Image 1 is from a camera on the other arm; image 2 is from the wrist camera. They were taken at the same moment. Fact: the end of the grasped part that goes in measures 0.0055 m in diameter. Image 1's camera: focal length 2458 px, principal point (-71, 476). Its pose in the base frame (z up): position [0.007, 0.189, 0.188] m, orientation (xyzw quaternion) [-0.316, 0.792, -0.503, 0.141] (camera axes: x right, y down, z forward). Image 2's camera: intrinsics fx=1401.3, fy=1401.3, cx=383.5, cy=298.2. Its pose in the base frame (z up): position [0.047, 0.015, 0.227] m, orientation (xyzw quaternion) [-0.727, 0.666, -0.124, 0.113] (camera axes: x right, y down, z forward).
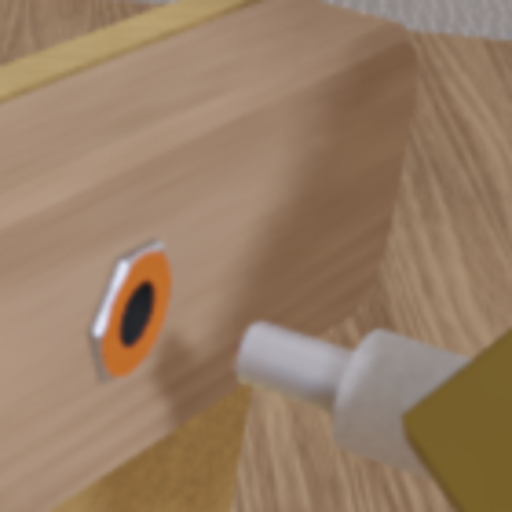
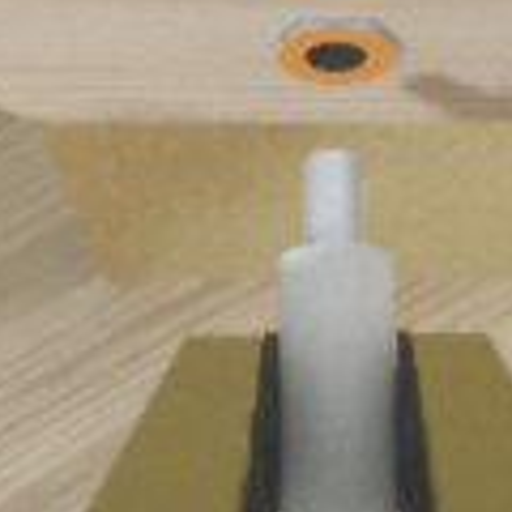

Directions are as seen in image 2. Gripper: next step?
It's lined up and straight, so push it straight in.
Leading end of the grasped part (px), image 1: (243, 349)
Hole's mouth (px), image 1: (137, 314)
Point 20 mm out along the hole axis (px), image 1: (343, 385)
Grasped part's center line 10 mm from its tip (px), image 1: (350, 385)
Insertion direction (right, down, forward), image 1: [-0.82, -0.33, 0.47]
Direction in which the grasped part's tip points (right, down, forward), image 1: [-0.83, -0.32, 0.46]
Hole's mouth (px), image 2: (336, 57)
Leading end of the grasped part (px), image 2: (334, 154)
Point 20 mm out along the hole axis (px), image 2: (337, 247)
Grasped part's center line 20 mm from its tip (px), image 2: (337, 355)
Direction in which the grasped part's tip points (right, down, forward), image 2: [-0.02, -0.94, 0.33]
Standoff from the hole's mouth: 1.06 cm
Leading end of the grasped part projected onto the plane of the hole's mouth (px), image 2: (333, 55)
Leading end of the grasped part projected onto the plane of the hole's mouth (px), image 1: (136, 312)
